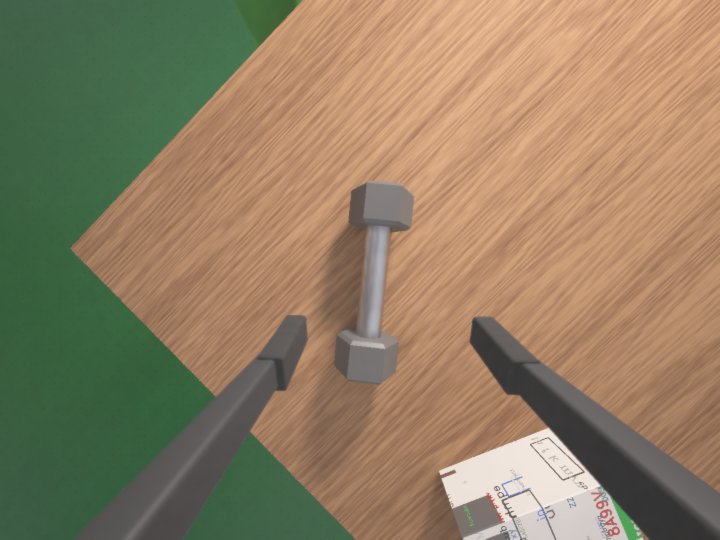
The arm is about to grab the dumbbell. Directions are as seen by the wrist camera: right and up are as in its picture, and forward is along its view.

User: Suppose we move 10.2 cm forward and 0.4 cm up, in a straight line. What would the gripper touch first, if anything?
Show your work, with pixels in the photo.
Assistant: Path of the gripper's tip: (388, 329) to (375, 297)
Height above the table: 13.1 cm to 2.9 cm
Nothing is in the way.
Answer: Nothing

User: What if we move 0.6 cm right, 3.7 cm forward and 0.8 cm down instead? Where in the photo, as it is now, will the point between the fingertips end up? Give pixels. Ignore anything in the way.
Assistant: (391, 327)

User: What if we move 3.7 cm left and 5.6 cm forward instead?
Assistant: (328, 310)

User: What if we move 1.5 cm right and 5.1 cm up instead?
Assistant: (417, 226)

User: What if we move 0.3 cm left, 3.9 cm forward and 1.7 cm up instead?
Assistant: (376, 288)

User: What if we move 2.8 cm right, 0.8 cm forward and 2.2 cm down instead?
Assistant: (438, 367)

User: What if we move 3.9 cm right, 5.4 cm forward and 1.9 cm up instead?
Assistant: (432, 284)

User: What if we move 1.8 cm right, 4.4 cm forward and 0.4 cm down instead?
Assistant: (406, 319)

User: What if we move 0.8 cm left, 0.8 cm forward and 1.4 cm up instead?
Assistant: (371, 299)
